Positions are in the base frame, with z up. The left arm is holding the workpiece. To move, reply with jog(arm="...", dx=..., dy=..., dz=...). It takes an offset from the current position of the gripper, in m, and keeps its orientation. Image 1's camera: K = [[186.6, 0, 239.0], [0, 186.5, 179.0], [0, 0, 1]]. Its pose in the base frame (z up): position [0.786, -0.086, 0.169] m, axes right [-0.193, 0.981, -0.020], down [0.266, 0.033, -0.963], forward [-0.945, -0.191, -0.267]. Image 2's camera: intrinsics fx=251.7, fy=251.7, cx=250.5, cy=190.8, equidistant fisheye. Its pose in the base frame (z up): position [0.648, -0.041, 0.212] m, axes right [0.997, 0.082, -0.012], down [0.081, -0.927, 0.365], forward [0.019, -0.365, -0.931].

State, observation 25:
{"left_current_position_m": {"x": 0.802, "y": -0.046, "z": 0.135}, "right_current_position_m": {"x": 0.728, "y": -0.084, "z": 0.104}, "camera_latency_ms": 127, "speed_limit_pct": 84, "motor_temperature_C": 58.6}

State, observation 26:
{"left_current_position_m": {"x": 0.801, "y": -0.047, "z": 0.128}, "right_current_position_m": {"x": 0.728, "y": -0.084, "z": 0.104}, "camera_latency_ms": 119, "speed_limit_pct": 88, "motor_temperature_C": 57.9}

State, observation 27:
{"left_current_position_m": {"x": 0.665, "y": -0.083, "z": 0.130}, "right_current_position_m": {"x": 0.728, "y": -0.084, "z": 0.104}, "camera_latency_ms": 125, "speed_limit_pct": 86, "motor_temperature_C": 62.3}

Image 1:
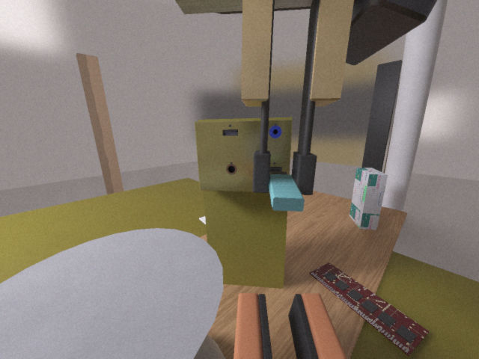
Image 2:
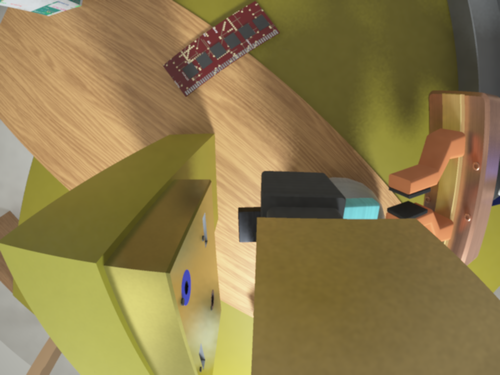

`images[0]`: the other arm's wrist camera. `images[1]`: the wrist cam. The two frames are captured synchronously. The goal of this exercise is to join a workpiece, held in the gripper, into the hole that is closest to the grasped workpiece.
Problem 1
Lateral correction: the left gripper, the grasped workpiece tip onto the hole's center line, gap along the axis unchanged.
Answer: jog(arm="left", dx=0.000, dy=-0.002, dz=0.001)
